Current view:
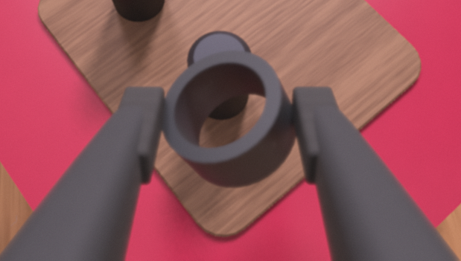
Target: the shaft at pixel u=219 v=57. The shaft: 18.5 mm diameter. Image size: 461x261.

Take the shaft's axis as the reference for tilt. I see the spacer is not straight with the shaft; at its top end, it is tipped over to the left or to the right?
It is tipped to the left.

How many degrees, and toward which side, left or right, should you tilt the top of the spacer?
20 degrees, right

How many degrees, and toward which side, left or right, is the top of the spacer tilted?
20 degrees, left

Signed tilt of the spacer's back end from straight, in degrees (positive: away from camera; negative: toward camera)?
+14°

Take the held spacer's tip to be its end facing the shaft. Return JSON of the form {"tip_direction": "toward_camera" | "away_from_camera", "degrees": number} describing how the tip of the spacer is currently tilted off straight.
{"tip_direction": "toward_camera", "degrees": 14}

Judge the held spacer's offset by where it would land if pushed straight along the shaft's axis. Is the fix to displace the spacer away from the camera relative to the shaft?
Yes

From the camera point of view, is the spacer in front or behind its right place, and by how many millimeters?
In front, 24 mm

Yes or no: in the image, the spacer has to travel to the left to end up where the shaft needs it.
Yes
